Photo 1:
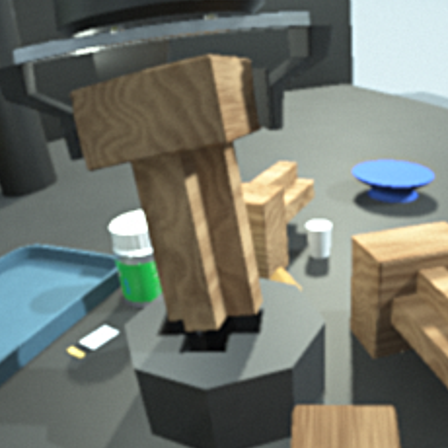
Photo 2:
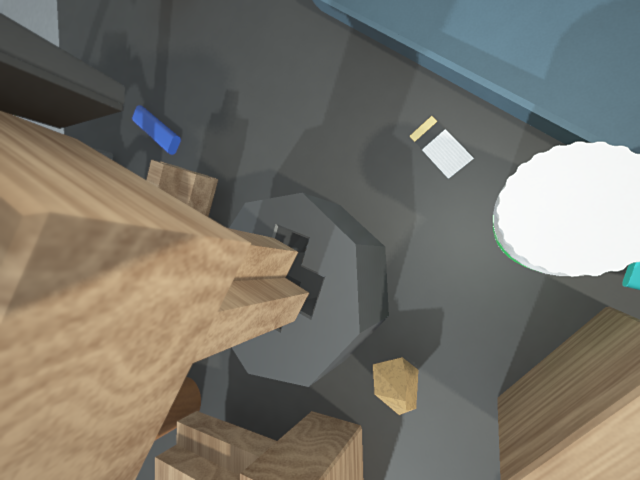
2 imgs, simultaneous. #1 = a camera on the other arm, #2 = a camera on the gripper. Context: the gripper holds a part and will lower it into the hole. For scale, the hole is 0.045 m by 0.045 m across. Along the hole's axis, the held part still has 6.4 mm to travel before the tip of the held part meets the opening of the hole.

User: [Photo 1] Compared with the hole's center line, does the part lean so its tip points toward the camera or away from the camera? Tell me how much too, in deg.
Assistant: Toward, 11°
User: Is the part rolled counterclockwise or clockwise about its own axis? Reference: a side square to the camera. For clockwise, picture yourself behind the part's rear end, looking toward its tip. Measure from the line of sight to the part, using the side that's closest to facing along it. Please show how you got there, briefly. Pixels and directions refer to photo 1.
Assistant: Across its tip, its midline runs from (174, 314) to (259, 307)
Square to the camera, that would run from (171, 320) to (260, 301)
So it's rolled about 21° clockwise
Final answer: Clockwise
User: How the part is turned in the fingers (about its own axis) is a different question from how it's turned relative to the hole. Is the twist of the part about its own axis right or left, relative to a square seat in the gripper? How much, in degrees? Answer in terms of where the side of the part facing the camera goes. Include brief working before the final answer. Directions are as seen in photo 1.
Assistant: Across its tip, its midline runs from (174, 314) to (259, 307)
Square in the fingers, that would run from (171, 321) to (259, 300)
So it's rolled about 26° left
Final answer: Left, 26°
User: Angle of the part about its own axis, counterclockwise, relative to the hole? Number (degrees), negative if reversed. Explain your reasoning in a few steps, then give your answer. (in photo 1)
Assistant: Across its tip, its midline runs from (174, 314) to (259, 307)
Matched to the hole, that would run from (172, 316) to (260, 305)
So it's rolled about 7° clockwise
Final answer: -7
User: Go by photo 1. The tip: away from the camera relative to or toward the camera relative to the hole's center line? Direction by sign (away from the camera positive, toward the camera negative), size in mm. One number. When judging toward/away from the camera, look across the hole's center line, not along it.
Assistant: -1.6
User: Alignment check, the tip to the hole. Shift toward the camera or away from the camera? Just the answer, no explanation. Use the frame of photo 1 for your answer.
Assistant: Away
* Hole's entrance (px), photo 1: (211, 321)
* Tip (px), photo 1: (215, 310)
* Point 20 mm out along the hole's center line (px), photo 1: (205, 283)
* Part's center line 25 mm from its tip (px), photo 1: (204, 257)
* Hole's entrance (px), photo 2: (278, 277)
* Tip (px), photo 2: (266, 283)
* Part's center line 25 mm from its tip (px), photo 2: (233, 287)
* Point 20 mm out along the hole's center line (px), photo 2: (247, 280)
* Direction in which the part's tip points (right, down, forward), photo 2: [0.33, 0.10, 0.94]
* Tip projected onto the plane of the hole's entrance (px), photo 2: (274, 282)
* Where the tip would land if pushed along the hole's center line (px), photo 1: (217, 322)
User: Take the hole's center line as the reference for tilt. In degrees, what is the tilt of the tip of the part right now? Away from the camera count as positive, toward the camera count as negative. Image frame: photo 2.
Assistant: +12°
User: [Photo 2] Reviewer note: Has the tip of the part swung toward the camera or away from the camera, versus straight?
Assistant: The tip has swung 12° away from the camera.
